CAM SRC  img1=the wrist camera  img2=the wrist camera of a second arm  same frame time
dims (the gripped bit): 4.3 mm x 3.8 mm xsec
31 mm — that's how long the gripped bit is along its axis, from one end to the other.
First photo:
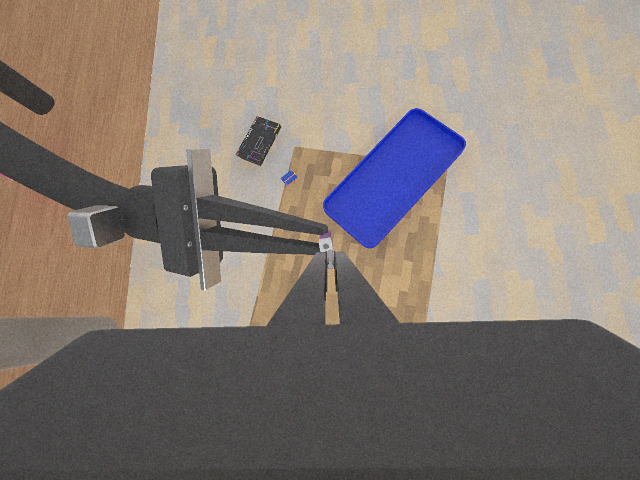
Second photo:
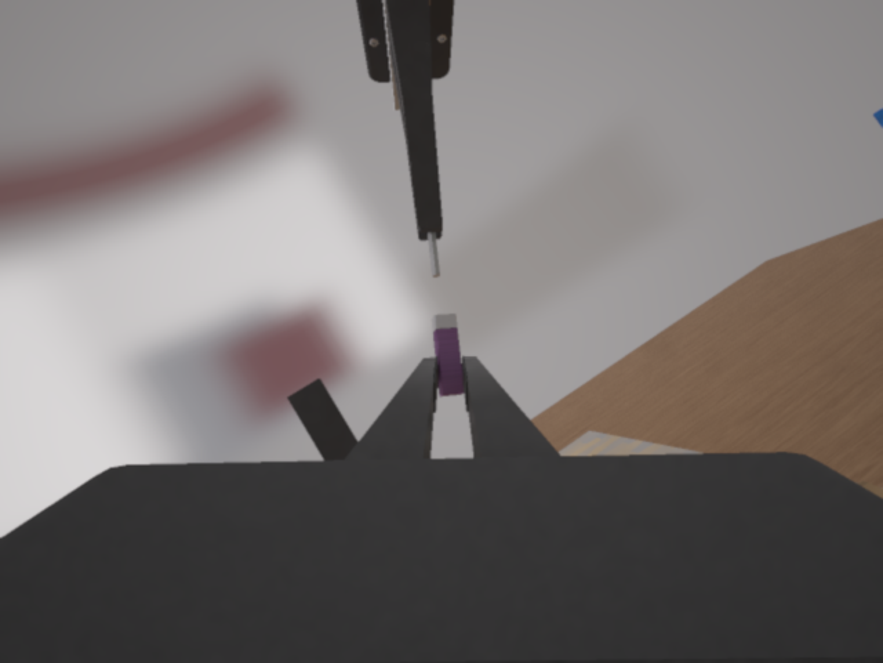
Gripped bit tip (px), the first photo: (330, 252)
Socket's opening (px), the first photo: (325, 246)
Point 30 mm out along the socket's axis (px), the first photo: (325, 257)
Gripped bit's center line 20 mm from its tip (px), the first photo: (330, 260)
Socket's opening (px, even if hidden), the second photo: (443, 316)
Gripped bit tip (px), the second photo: (436, 276)
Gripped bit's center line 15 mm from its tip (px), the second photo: (432, 245)
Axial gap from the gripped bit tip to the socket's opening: 20.3 mm
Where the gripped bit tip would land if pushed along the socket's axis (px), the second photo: (440, 318)
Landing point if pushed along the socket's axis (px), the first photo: (330, 245)
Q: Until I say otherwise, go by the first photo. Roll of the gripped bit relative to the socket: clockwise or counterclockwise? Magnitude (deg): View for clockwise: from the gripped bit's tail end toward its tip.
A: Can't tell exactly from this view: probably between 6 degrees counterclockwise and 45 degrees counterclockwise. I'd look again from closer, or from another side.
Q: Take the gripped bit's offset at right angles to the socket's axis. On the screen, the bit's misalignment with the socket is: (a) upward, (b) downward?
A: (a) upward
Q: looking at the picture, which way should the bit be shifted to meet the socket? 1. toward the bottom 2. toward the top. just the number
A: 1
